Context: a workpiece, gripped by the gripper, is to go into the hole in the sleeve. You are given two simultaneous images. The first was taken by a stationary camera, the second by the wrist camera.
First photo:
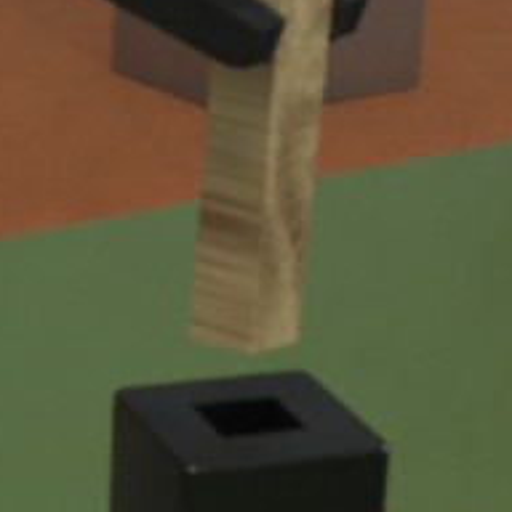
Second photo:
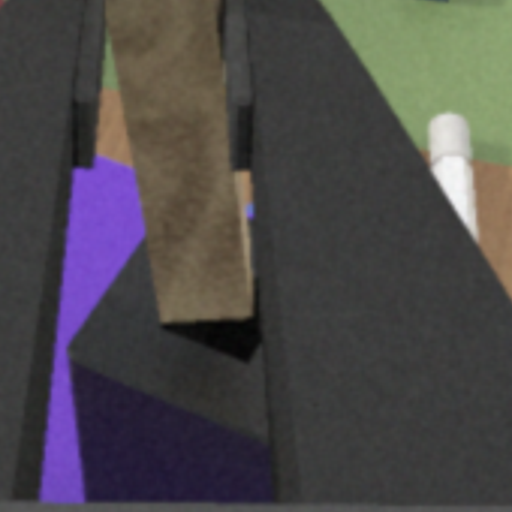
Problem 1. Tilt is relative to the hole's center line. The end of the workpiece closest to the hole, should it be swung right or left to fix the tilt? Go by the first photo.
It should be swung right.
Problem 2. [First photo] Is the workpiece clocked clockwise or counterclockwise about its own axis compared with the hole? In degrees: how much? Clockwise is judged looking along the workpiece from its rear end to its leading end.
counterclockwise, 28 deg
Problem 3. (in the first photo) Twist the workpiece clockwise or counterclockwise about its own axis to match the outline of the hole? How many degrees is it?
clockwise, 28 deg
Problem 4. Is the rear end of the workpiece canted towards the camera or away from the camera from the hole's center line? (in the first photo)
away
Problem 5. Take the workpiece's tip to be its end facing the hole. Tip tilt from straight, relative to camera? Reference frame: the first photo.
4° toward the camera.
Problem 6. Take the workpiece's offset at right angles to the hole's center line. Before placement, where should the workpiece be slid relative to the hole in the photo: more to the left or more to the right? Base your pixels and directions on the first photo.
It should be slid more to the right.
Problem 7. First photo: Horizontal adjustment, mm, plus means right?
1 mm
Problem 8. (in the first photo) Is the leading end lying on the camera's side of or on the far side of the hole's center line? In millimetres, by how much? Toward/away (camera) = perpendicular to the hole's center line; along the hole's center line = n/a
far side, 3 mm
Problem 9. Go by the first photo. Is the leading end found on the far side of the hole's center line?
yes
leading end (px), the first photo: x=242, y=338
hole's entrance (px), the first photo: x=248, y=416
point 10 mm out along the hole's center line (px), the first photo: x=254, y=322
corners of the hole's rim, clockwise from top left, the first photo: x=191, y=404, x=272, y=395, x=307, y=428, x=223, y=437
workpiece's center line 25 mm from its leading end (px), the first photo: x=266, y=91
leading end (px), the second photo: x=206, y=282
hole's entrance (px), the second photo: x=226, y=309
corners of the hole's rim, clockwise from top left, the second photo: x=205, y=257, x=291, y=291, x=248, y=363, x=159, y=326
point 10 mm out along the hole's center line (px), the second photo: x=225, y=237
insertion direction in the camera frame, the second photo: [0.01, 0.71, 0.70]
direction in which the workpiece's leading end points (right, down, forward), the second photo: [0.09, 0.70, 0.71]
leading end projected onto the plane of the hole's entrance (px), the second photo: x=207, y=333
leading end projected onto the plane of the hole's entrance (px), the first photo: x=239, y=404
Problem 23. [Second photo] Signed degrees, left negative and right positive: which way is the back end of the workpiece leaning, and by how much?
-4°
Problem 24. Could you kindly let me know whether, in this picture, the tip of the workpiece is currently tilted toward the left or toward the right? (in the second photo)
The tip is tilted toward the right.
